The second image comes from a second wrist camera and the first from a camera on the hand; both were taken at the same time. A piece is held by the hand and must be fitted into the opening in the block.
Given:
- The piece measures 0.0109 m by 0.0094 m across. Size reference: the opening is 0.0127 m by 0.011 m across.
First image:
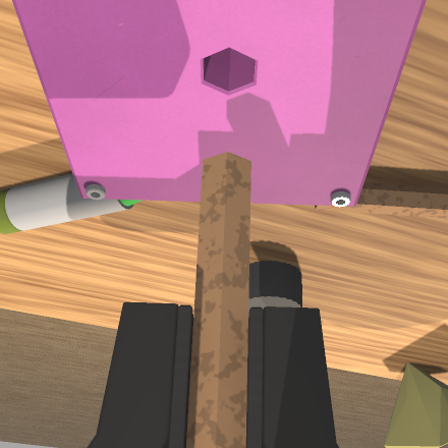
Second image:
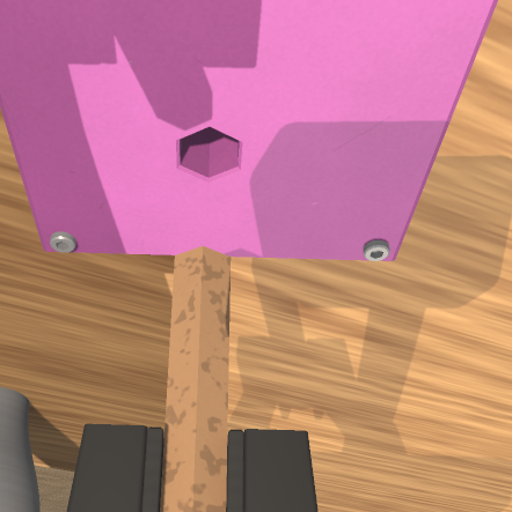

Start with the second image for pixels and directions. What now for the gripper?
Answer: It's lined up and straight, so slide it straight in.
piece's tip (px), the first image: [226, 168]
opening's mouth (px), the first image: [228, 72]
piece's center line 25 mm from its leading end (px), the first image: [222, 281]
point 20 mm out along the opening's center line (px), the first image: [225, 147]
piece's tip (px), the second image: [202, 266]
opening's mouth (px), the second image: [209, 155]
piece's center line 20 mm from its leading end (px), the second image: [198, 367]
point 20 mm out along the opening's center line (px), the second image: [205, 241]
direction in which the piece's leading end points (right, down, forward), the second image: [0.04, -0.91, 0.42]
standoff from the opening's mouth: 25.2 mm
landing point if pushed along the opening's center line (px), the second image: [206, 155]
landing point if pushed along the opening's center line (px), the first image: [230, 72]

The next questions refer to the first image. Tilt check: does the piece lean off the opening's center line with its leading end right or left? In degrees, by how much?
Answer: 0°
